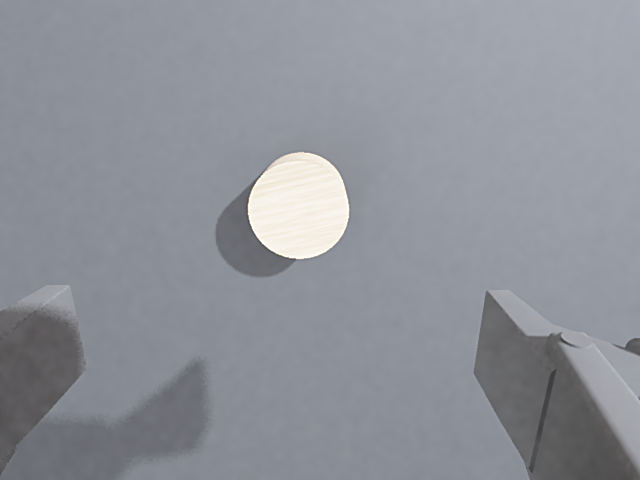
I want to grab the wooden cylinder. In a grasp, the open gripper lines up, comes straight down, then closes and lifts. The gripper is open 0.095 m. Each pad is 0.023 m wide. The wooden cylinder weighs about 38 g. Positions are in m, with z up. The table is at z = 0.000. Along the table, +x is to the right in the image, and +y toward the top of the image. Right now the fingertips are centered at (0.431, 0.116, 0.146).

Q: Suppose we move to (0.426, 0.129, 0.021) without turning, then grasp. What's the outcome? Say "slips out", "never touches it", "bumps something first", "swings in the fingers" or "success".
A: success

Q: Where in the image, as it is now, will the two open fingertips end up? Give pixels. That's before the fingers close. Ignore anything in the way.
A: (201, 178) and (386, 180)

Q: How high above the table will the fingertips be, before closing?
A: 0.021 m

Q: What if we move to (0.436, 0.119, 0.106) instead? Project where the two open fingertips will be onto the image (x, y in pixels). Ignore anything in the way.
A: (162, 256) and (453, 260)

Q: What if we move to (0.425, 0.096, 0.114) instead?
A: (129, 331) and (420, 335)
